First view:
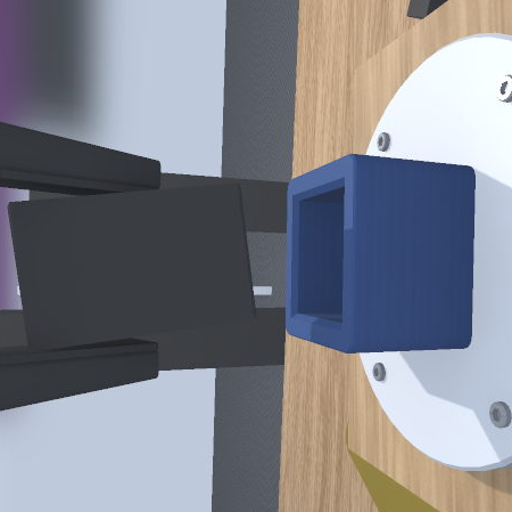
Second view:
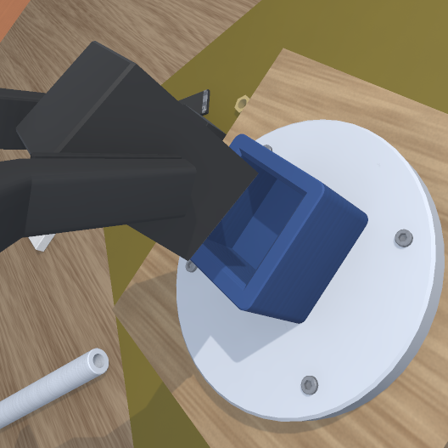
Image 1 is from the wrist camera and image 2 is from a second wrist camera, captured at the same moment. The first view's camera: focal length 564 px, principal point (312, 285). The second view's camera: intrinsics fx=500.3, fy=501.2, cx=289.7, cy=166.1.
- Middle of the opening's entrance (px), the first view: (314, 255)

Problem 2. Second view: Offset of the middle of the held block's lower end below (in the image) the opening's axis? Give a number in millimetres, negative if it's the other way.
+0.3
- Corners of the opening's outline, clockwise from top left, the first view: (294, 200), (341, 184), (339, 323), (292, 313)
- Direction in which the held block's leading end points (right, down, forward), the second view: [0.53, 0.52, 0.66]
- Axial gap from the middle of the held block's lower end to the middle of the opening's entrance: 15.5 mm
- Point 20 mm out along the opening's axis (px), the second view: (187, 188)
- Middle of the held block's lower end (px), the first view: (240, 252)
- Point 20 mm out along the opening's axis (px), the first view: (217, 253)

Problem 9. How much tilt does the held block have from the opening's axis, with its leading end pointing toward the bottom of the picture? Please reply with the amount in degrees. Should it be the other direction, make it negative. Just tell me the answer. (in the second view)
+9
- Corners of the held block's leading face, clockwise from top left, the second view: (209, 142), (257, 175), (190, 258), (150, 214)
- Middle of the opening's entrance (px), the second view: (240, 214)

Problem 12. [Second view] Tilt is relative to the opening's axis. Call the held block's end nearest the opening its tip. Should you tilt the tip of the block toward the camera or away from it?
away
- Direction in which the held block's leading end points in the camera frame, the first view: [0.96, -0.13, 0.24]
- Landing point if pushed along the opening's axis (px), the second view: (240, 215)
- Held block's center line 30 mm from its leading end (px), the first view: (76, 271)
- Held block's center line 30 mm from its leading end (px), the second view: (98, 120)
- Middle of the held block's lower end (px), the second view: (200, 196)
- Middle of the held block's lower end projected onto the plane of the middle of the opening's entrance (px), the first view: (315, 255)
